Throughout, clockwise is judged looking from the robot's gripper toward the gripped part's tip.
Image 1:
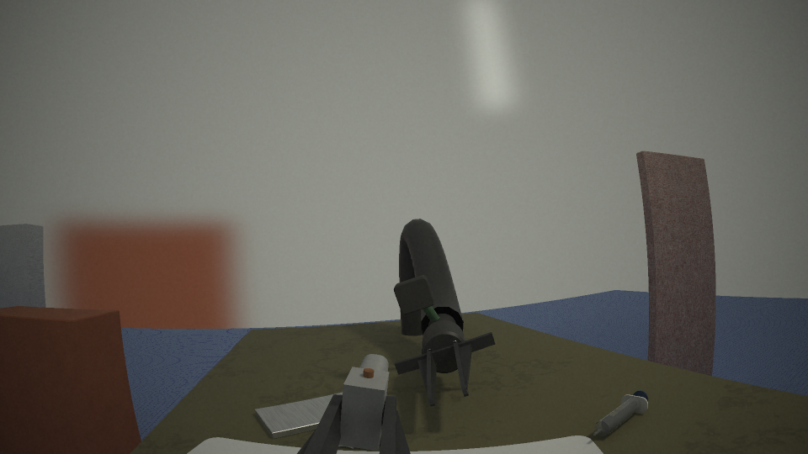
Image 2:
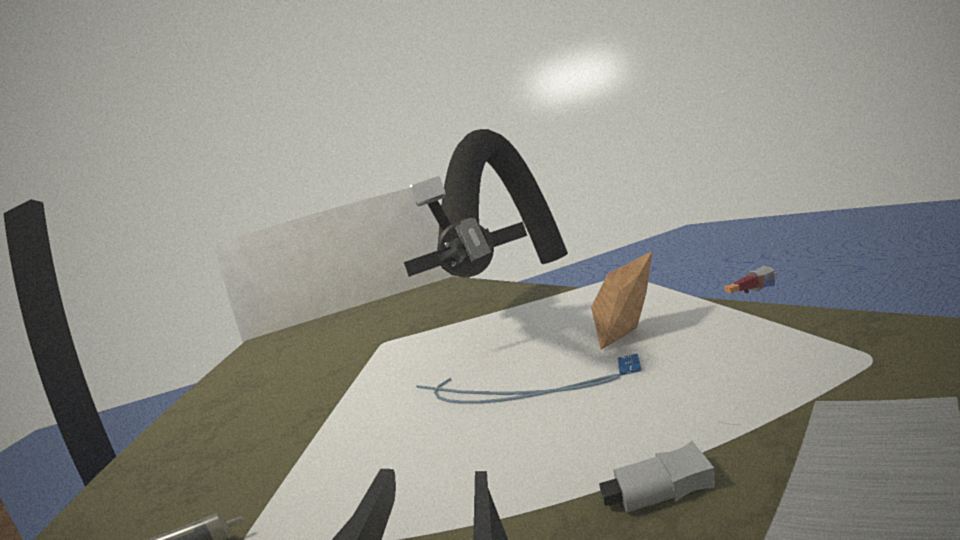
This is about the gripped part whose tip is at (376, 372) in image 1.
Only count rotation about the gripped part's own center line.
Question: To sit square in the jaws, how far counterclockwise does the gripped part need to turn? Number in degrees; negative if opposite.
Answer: 7
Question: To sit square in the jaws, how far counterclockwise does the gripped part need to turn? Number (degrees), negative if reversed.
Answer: 7
